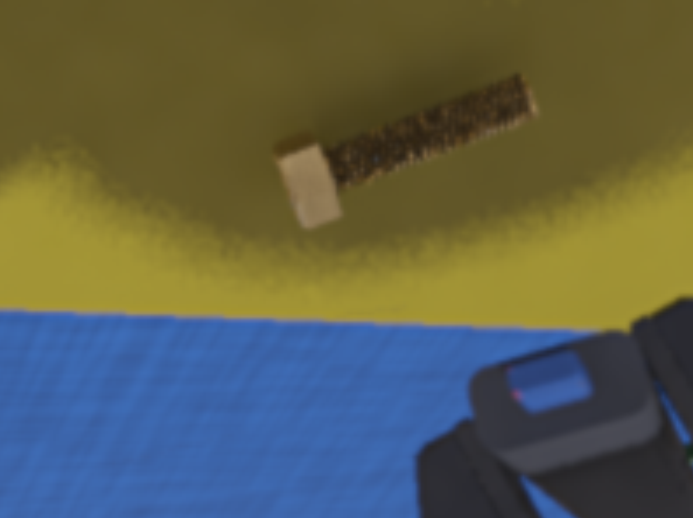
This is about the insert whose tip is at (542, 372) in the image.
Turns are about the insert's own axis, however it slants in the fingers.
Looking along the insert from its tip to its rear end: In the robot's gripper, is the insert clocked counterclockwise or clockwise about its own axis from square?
clockwise
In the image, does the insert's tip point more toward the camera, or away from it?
toward
